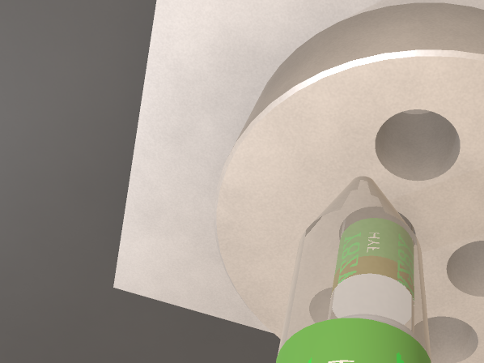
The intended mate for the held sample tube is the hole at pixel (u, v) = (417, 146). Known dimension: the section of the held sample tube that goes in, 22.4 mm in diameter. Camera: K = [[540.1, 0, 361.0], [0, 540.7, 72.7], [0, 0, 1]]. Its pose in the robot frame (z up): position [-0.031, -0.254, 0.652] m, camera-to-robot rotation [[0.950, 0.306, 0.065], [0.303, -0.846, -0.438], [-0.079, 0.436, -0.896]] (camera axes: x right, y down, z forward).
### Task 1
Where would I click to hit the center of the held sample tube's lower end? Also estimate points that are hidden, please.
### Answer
(362, 186)
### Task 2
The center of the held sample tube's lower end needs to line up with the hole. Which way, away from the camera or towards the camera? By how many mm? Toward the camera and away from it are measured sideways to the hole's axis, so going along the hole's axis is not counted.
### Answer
12.5 mm away
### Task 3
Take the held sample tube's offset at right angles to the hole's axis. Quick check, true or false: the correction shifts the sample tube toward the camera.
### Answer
False
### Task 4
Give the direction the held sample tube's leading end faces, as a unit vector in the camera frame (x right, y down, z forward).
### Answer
[0.03, -0.44, 0.90]
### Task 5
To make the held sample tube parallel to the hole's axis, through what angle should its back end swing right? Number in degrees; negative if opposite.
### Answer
-3
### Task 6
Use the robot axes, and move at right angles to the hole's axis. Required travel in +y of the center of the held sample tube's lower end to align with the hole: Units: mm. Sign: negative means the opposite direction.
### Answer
-8.2
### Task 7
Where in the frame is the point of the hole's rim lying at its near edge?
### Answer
(419, 109)
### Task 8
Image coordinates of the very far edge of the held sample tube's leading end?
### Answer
(362, 197)
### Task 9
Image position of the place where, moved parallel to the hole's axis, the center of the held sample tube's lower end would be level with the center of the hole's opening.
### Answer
(372, 105)
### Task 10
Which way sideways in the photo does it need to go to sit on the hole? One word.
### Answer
right
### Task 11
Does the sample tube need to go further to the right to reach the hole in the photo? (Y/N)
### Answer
Y
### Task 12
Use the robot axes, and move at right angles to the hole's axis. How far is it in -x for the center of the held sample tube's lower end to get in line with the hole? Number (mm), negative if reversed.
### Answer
-15.8
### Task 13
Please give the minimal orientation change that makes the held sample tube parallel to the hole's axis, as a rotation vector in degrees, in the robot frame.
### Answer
[1, -3, 0]
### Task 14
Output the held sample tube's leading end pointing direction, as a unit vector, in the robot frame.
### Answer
[-0.04, -0.01, -1.00]
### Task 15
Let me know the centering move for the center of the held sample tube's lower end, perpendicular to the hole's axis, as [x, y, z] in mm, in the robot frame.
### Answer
[15.8, -8.2, 0.0]
